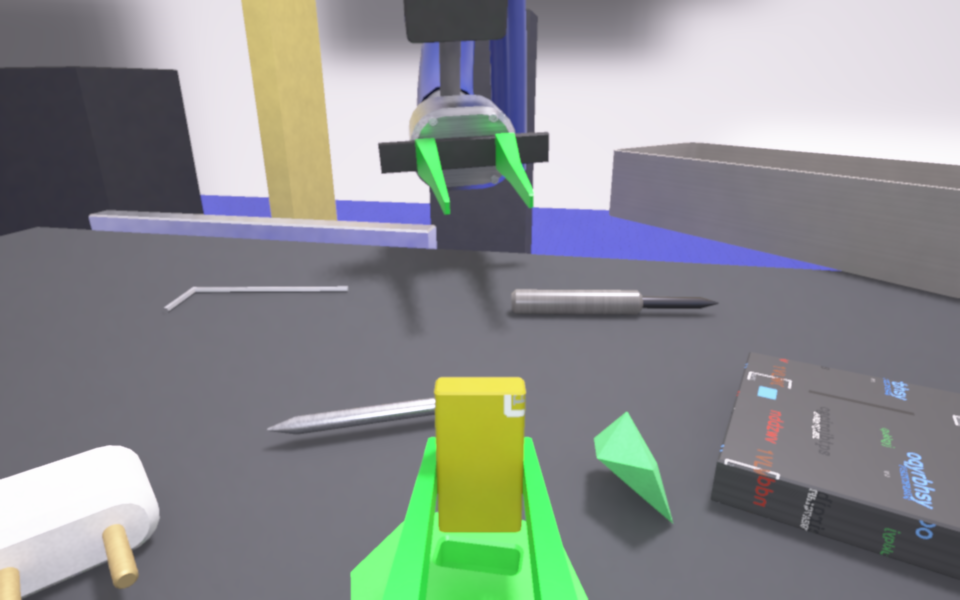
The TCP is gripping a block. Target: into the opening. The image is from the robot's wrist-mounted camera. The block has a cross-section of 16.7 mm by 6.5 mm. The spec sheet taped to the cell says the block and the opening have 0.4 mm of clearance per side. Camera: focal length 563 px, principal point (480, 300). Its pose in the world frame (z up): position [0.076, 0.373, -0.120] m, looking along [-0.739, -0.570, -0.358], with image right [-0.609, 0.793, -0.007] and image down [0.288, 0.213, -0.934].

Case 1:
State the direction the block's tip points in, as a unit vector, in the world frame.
[0.03, 0.01, -1.00]

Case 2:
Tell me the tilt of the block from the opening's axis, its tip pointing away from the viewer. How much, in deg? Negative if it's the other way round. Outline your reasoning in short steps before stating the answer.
Tip at (479, 522)
30 mm back along its center line: (479, 391)
If it were straight, that would be at (478, 394)
The difference has a component of 2.5 px away from the viewer
At about 2.76 px/mm, that's 2.5 / 2.76 = 0.9 mm
Its top leans asin(0.9 / 30) = 2° that way, so its tip points toward the viewer
Answer: -2

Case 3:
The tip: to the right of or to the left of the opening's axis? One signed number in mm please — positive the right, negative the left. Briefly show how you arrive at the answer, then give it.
Tip at (479, 522), opening at (478, 554)
Gap along the axis ≈ 9.5 mm
Pushed straight in, it lands at (480, 558)
Its miss has a component of 2.0 px to the right
Scale that way ≈ 4.75 px/mm
Offset = 2.0 / 4.75 = 0.4 mm
Answer: 0.4

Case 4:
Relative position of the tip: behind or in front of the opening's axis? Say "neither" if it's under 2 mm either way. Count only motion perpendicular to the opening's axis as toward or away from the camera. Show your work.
Tip at (479, 522), opening at (478, 554)
Gap along the axis ≈ 9.5 mm
Pushed straight in, it lands at (480, 558)
Its miss has a component of 3.9 px toward the viewer
Scale that way ≈ 3.72 px/mm
Offset = 3.9 / 3.72 = 1.0 mm
Answer: neither

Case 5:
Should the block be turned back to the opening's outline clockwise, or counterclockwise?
clockwise

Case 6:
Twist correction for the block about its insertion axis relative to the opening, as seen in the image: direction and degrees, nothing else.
clockwise 10°

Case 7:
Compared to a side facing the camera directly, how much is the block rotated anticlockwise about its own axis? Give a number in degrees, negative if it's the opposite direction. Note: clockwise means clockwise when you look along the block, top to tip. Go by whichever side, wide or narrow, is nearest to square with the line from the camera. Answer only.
0

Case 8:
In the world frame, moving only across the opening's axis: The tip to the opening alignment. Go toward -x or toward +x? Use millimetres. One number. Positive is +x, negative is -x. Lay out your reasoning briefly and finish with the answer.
Move to the right ≈ -0.4 mm, along [-0.62, 0.79, 0.00]
Move away from the viewer ≈ 1.0 mm, along [-0.79, -0.62, 0.00]
x: -0.4 × -0.62 + 1.0 × -0.79 = -0.5 mm
Answer: -0.5

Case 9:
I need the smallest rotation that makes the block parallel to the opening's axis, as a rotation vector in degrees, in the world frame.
[-1, 2, 0]

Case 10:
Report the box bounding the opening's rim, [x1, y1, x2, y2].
[433, 536, 521, 574]

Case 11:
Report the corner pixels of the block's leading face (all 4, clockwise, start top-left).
(442, 513), (517, 513), (519, 532), (440, 532)

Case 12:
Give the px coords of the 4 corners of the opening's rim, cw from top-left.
(441, 536), (521, 546), (517, 574), (433, 563)

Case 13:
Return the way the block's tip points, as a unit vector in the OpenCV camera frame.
[0.00, 0.94, 0.33]

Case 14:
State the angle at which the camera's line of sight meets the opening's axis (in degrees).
45°
